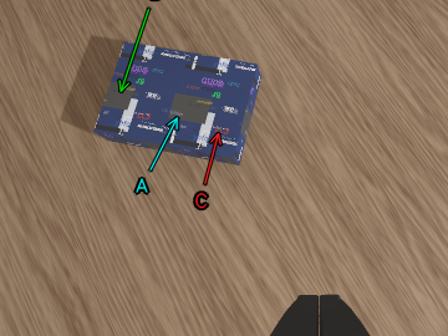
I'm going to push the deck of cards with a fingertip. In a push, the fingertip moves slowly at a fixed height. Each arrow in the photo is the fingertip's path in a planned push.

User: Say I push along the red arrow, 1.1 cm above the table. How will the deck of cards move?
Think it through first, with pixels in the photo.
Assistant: The push goes from [204, 183] to [218, 133].
In the photo, it goes mostly up.
The center of mass is at [181, 103].
The push's line passes right of the center of mass.
Pushing up, right of the center of mass, turns it counterclockwise.
Answer: It slides, and turns counterclockwise by about 15° (seen from above).
